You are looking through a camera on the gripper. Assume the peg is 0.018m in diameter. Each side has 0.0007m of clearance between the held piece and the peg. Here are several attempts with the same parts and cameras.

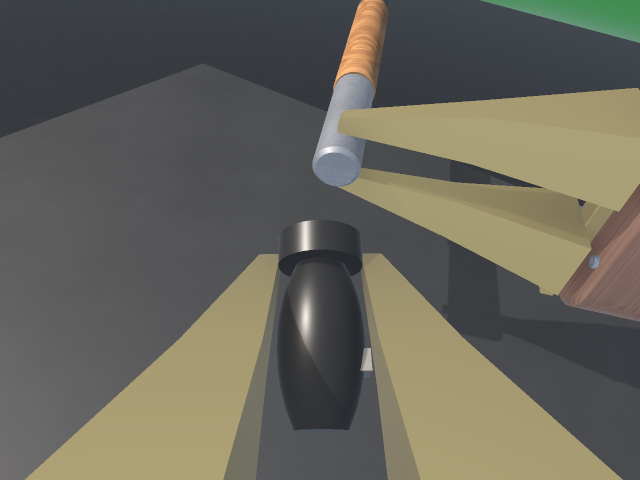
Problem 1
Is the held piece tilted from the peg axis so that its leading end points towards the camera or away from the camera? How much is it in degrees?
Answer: towards, 18.3 deg

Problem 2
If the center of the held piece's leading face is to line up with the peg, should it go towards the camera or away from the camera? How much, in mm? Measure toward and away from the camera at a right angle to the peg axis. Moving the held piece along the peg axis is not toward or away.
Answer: towards, 2.1 mm

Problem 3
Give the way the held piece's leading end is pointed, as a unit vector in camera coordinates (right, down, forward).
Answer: [0.00, -0.90, 0.44]

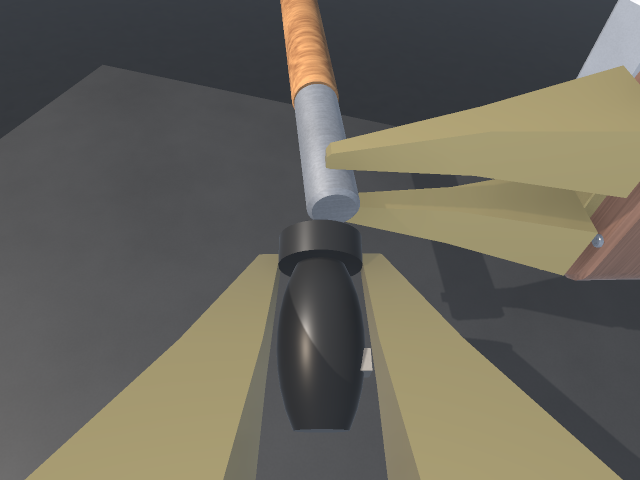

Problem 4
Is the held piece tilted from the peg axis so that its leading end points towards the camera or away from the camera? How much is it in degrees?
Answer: towards, 12.2 deg

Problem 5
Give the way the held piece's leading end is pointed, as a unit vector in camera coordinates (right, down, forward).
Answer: [0.00, -0.90, 0.44]

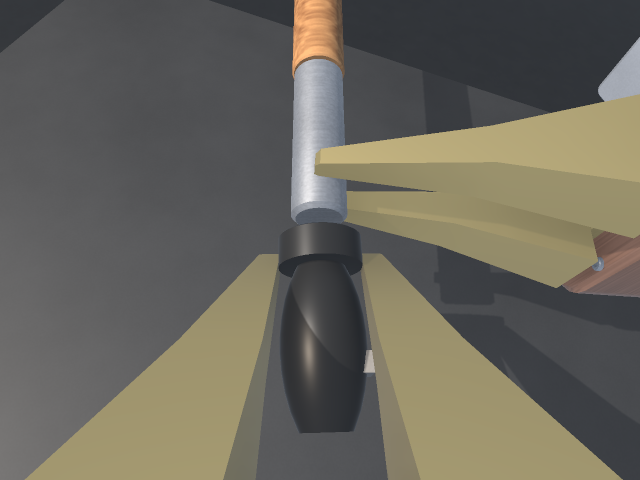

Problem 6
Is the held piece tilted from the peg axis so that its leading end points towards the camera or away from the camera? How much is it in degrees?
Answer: towards, 3.3 deg

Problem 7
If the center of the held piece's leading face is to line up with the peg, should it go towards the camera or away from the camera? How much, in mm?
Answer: towards, 3.0 mm

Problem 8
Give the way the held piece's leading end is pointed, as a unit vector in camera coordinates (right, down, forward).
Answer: [-0.03, -0.92, 0.39]

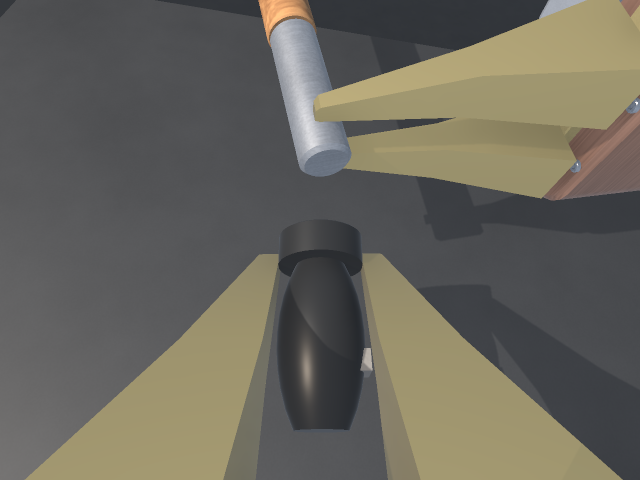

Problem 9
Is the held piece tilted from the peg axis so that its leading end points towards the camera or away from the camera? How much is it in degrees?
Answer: away, 1.7 deg

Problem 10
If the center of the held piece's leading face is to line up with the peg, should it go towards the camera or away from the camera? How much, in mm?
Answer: towards, 3.4 mm

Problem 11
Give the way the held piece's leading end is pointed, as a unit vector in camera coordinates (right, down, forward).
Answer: [0.00, -0.90, 0.44]

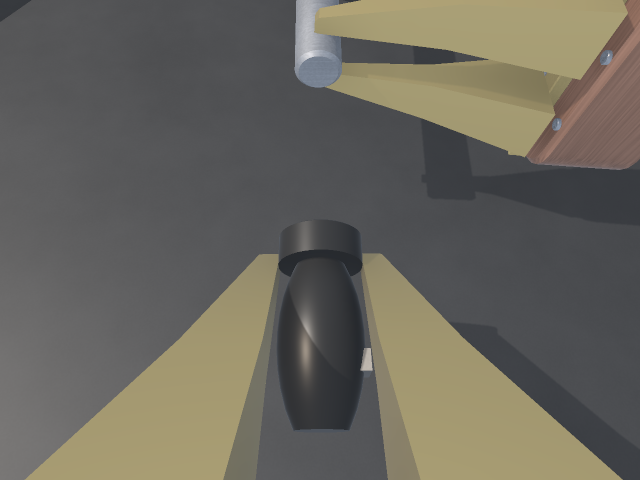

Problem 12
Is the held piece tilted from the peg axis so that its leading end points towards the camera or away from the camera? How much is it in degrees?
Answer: towards, 2.6 deg

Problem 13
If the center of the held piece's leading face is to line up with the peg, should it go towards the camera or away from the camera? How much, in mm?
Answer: towards, 5.9 mm

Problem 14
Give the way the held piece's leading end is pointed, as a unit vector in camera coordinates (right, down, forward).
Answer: [0.00, -0.90, 0.44]

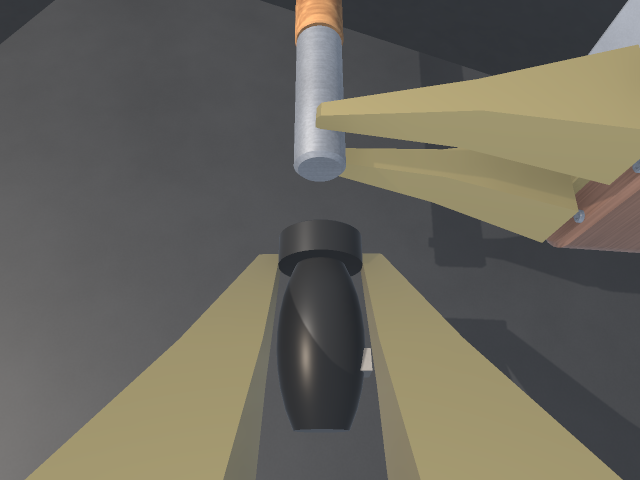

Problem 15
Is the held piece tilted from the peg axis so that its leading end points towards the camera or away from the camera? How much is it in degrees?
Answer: 0.0 deg

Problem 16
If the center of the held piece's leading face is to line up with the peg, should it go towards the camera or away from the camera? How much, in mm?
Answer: 0.0 mm

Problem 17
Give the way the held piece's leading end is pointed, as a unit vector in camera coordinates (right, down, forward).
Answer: [0.00, -0.90, 0.44]

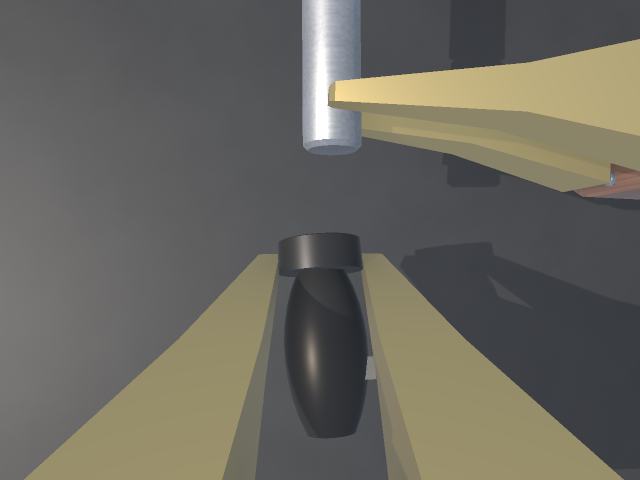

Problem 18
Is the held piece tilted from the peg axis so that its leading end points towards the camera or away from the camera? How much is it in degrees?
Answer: away, 9.6 deg

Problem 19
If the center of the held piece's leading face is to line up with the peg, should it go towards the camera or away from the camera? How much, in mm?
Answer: towards, 4.6 mm

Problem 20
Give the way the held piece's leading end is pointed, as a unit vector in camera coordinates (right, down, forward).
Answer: [-0.06, -0.98, 0.20]
